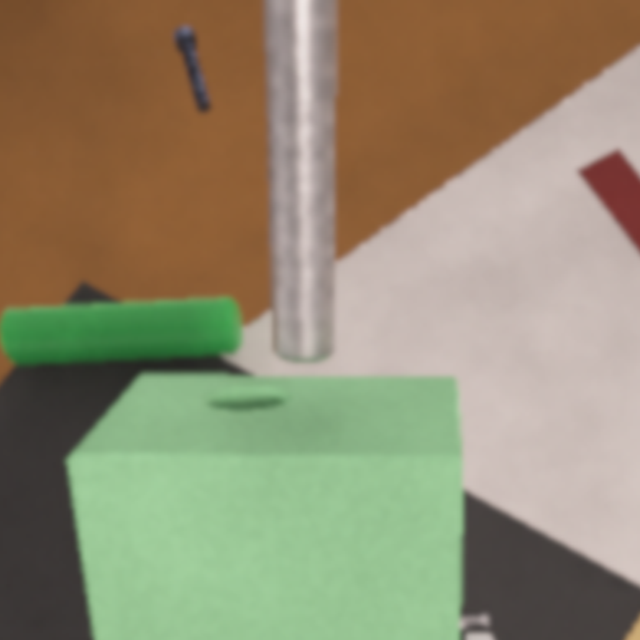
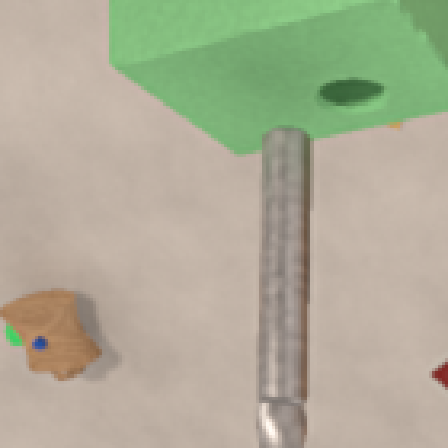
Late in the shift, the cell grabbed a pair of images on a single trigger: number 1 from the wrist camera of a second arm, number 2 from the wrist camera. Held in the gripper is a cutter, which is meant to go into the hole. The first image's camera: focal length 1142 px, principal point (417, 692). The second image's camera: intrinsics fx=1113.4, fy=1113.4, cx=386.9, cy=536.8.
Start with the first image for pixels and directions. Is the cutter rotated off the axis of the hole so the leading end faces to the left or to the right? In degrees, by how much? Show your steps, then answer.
Leading end at (304, 356)
20 mm back along its center line: (300, 80)
If it were straight, that would be at (291, 80)
The difference has a component of 9.1 px to the right
At about 13.62 px/mm, that's 9.1 / 13.62 = 0.7 mm
Its tail end leans asin(0.7 / 20) = 2° that way, so its leading end points to the left
Final answer: Left, 2°

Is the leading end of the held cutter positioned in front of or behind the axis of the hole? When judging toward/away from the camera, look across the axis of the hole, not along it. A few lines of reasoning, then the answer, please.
The first image: leading end at (304, 356), hole at (246, 397)
The second image: leading end at (287, 134), hole at (352, 97)
Let g be the gap along the axis, d the offset away from the first image's camera, and s the offset to the right in the first image
s ≈ 5.1 mm
In the first image it looks 3.1 mm out along the axis: 0.97 g + 0.26 d - 0.01 s = 3.1
In the second image it looks -6.8 mm across the axis (right is positive): 0.53 d - 0.85 s = -6.8
Solving: g = 4.5 mm, d = -4.7 mm
Final answer: In front
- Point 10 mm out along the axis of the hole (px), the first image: (237, 277)
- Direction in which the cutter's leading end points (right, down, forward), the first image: [-0.04, 0.86, 0.51]
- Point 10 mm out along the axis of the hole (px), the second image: (354, 190)
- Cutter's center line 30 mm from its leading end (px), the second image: (282, 424)
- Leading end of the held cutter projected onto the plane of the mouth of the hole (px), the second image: (286, 92)
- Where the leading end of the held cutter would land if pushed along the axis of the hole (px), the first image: (306, 410)
